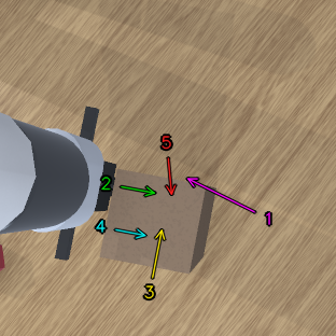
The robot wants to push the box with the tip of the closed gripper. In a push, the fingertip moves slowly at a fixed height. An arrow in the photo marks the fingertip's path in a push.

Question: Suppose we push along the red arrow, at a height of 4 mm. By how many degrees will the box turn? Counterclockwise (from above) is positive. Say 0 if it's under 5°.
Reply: 0
